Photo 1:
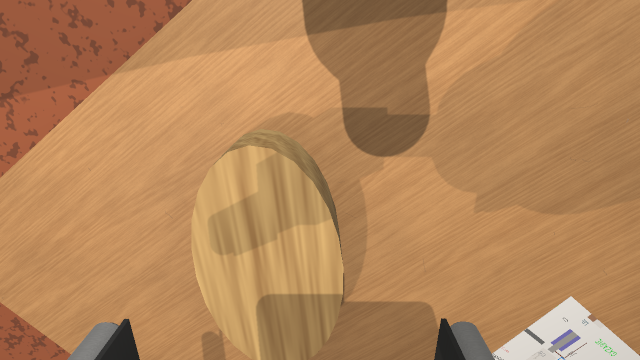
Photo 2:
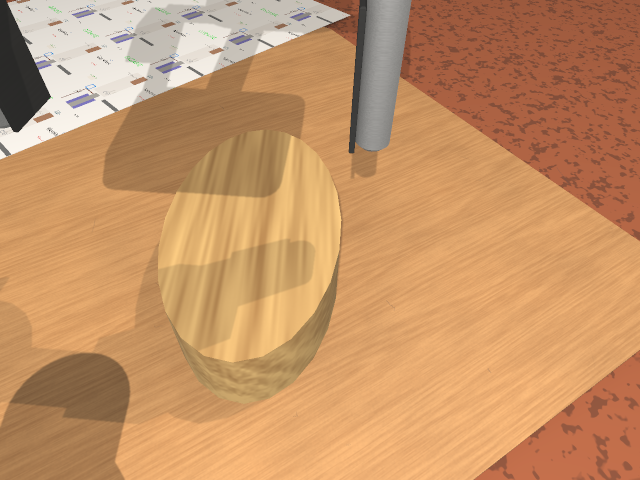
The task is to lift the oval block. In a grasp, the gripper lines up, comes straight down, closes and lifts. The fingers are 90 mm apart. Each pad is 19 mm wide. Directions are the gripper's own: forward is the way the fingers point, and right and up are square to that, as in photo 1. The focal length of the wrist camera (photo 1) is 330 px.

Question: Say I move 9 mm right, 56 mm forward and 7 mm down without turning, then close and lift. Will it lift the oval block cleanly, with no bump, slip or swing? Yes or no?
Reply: No
